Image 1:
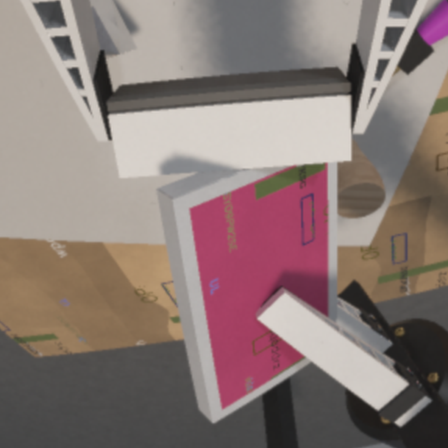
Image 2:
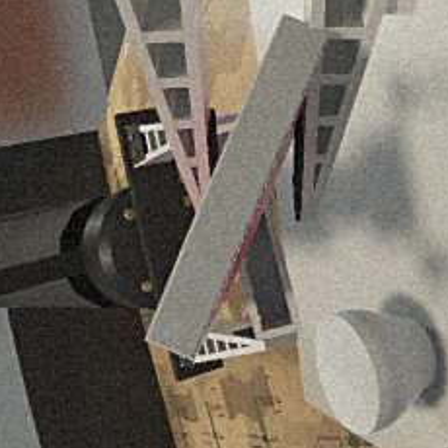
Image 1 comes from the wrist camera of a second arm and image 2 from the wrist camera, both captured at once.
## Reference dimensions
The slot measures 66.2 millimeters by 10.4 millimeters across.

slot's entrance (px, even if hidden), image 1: (234, 159)
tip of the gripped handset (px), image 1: (253, 158)
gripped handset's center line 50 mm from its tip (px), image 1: (264, 285)
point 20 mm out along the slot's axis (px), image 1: (240, 214)
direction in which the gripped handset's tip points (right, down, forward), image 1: [-0.08, -0.92, -0.39]
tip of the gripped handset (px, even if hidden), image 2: (246, 211)
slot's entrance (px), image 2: (252, 229)
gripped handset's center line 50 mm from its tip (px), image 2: (243, 201)
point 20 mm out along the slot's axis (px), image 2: (251, 227)
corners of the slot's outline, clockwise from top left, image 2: (211, 135), (242, 127), (293, 323), (262, 332)
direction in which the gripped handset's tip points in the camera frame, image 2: [-0.02, -0.01, 1.00]
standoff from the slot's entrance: 0.1 mm
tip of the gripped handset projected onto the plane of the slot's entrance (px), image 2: (246, 211)
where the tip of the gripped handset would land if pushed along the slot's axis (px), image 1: (253, 158)
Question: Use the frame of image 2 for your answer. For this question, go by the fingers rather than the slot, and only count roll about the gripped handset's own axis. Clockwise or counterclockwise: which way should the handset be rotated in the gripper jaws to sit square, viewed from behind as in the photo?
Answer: Counterclockwise
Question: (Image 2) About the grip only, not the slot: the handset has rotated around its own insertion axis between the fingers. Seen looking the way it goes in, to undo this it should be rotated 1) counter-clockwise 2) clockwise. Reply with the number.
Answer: 1
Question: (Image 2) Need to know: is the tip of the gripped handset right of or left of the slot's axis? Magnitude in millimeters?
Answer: left, 1.7 mm
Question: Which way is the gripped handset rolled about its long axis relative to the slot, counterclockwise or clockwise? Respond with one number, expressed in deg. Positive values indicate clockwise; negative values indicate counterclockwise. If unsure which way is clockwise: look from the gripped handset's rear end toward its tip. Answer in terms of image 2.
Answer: 37
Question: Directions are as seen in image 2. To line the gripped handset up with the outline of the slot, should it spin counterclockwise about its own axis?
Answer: yes
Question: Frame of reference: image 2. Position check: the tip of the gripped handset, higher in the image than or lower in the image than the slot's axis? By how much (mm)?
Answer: higher, 5.8 mm
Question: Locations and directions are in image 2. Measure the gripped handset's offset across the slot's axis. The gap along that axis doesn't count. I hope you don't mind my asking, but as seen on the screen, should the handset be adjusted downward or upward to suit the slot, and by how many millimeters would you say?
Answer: Downward, 5.8 mm
